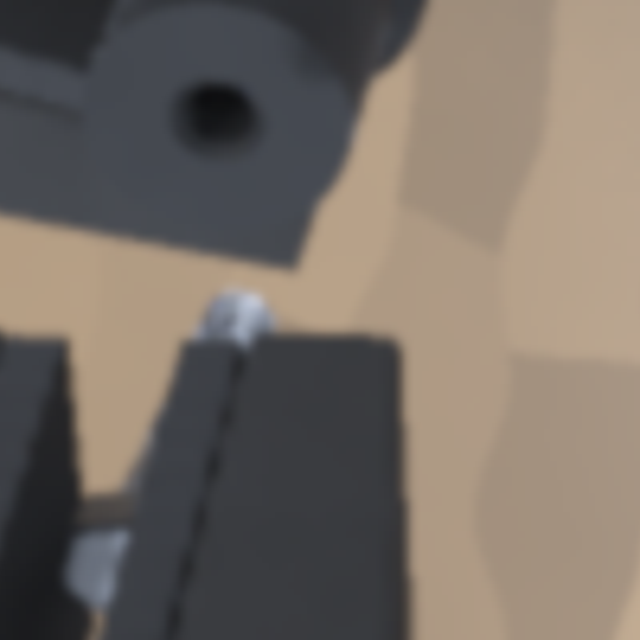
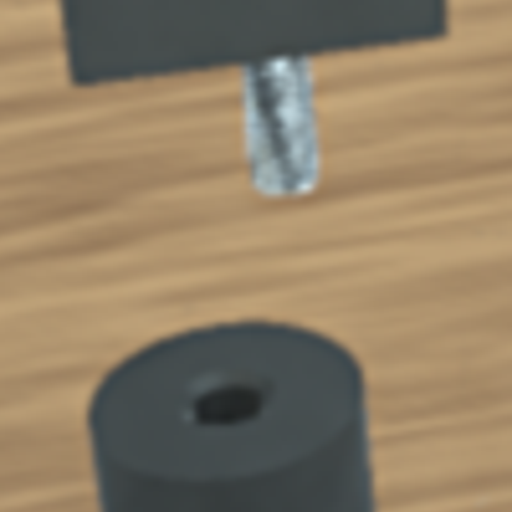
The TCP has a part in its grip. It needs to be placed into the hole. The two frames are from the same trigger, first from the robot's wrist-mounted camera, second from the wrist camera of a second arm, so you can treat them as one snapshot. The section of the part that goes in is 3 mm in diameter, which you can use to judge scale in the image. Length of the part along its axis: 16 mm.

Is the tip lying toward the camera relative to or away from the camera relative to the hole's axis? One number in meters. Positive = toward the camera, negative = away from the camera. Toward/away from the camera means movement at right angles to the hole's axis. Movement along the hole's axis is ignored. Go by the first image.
-0.003

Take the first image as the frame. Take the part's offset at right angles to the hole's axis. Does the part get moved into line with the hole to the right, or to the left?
left

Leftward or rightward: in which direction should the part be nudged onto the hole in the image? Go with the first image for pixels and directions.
Leftward

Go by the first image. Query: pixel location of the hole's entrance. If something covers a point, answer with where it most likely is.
[217, 119]

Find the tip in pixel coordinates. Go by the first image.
[241, 317]

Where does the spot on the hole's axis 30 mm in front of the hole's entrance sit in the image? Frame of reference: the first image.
[46, 594]

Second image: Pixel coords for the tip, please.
[285, 177]

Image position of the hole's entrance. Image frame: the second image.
[227, 396]

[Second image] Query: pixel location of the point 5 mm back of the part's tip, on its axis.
[276, 82]

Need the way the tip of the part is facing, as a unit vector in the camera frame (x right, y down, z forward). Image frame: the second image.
[-0.02, 0.87, 0.49]

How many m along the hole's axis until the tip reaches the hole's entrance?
0.009 m

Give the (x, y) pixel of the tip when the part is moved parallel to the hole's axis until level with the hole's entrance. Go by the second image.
[302, 350]

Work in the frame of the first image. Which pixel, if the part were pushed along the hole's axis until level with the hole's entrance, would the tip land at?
[282, 190]
